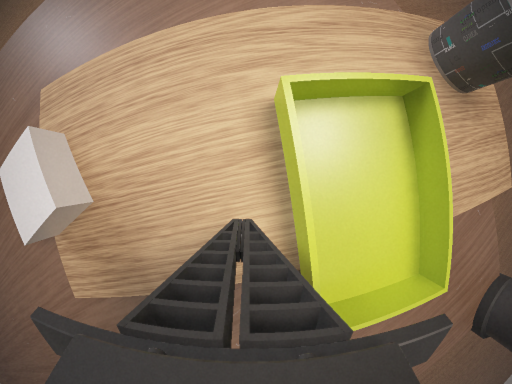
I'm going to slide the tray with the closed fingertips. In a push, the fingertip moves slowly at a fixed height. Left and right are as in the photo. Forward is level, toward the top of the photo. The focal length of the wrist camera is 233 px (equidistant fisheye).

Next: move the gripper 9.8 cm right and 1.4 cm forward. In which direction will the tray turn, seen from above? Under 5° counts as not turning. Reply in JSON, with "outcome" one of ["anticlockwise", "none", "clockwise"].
{"outcome": "none"}
